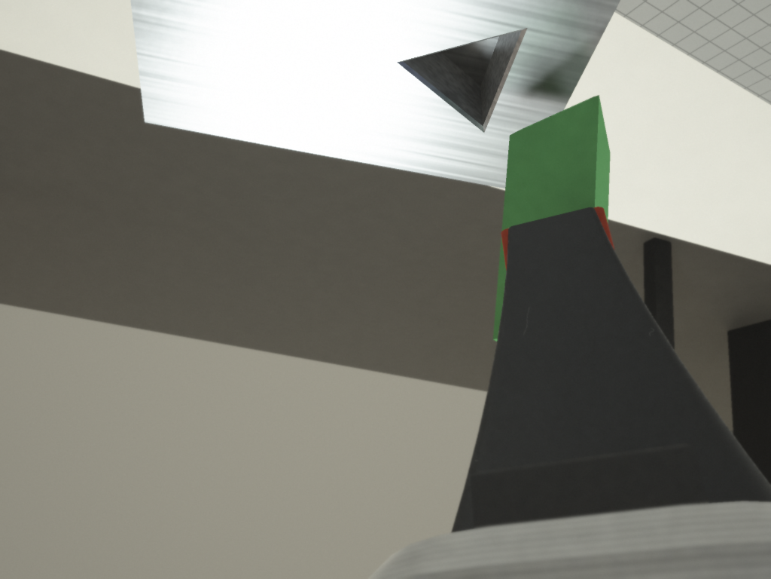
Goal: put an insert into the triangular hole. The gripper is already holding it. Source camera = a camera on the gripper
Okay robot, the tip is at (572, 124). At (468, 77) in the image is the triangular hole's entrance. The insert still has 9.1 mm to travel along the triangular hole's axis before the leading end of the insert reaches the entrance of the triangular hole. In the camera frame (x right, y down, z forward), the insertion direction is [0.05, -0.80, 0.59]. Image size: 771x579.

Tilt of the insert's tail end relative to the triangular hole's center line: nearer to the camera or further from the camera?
Further
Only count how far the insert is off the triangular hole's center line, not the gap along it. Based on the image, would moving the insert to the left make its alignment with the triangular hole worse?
No
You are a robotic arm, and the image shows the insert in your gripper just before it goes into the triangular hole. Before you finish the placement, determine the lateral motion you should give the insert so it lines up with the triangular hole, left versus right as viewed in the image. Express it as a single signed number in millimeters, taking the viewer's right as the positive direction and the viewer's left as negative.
-19.7 mm
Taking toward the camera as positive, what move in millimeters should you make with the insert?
9.1 mm
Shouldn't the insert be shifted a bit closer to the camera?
Yes
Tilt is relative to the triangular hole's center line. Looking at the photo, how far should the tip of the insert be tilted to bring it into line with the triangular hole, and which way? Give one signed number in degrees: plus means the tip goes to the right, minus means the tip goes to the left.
-9°
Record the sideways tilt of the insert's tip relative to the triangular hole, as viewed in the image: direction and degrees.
Right, 9°
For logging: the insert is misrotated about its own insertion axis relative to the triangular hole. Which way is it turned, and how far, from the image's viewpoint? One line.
counterclockwise 32 degrees
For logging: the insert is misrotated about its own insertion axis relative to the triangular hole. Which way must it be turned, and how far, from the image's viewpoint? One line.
clockwise 32 degrees
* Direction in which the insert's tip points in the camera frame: [0.12, -0.95, 0.28]
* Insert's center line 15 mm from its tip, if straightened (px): (581, 175)
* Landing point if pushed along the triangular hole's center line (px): (567, 96)
